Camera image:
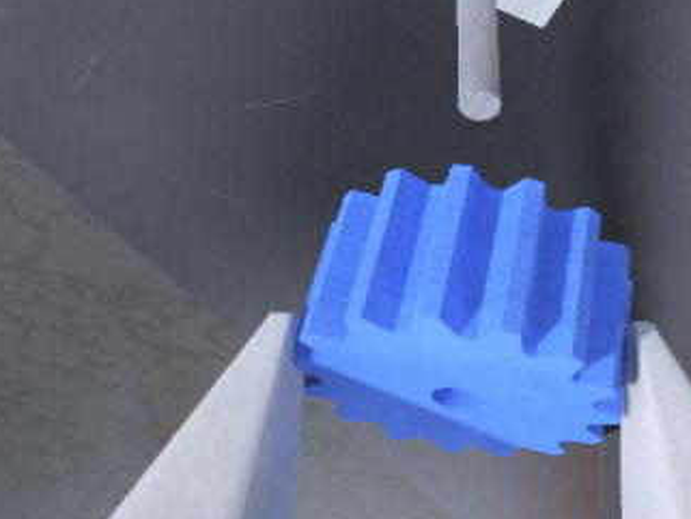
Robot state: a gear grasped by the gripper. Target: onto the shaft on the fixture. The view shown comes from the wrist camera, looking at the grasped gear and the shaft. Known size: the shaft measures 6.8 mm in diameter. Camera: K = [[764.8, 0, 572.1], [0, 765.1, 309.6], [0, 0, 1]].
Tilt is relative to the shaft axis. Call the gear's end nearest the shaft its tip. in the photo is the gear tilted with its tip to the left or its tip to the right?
right
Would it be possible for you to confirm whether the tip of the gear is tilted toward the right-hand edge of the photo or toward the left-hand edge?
It is tilted toward the right-hand edge.
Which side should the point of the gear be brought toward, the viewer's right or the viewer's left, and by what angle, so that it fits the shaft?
The viewer's left, 11°
